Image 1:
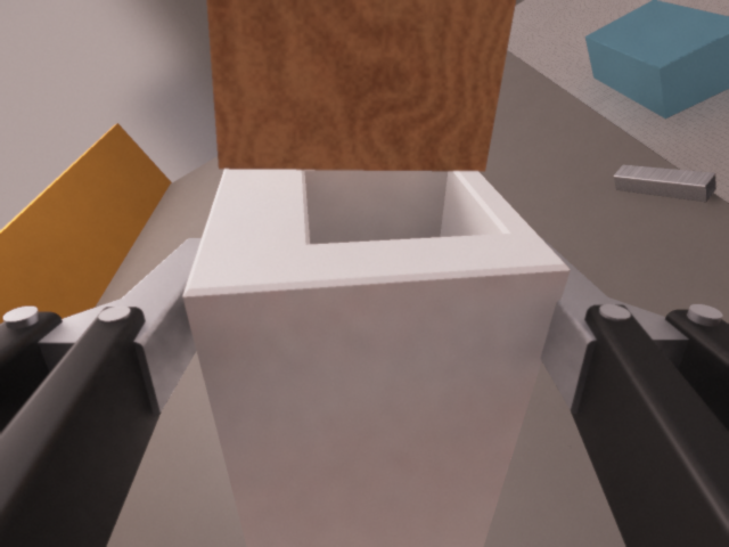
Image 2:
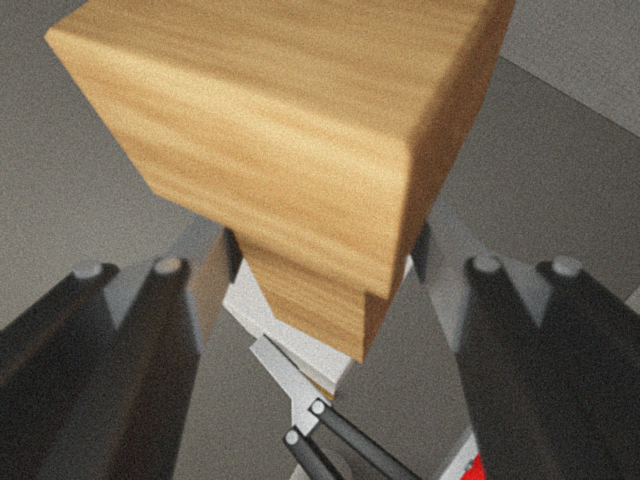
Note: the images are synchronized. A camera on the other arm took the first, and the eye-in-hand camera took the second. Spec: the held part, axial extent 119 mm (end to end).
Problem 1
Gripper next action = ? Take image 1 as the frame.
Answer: Tilt the held part's tail end 2.9° left and 7.9° closer to the camera, pivoting on its tip. Roll it 6.6° clockwise, as seen from its tail end. Shift the held part 11.4 mm right and 18.7 mm farther from the camera. Then slide it straight in.
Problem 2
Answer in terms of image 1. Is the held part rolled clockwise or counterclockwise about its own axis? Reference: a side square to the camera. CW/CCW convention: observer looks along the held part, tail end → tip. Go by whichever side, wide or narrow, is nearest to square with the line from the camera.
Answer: counterclockwise
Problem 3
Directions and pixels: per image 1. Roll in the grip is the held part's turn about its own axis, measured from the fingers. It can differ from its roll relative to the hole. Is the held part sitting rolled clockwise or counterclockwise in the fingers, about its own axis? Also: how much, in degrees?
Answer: 28.6° clockwise
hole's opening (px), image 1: (392, 195)
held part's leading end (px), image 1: (335, 144)
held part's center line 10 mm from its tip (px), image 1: (338, 82)
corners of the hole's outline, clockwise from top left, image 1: (304, 167), (449, 163), (505, 231), (309, 242)
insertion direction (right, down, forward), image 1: [-0.02, 0.84, 0.55]
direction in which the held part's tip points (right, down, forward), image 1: [-0.07, 0.90, 0.42]
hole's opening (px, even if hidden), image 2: (325, 263)
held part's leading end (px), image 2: (340, 298)
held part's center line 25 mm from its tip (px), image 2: (337, 269)
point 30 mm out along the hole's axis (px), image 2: (325, 237)
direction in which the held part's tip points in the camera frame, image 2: [0.07, 0.53, 0.85]
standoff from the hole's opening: 17.8 mm
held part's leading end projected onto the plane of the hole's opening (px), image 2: (338, 309)
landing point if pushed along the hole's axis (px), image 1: (337, 234)
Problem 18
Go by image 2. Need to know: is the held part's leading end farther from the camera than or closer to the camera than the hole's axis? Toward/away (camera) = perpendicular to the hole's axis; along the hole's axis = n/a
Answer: closer
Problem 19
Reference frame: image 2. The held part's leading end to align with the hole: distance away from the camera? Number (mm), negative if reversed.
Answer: 20.9
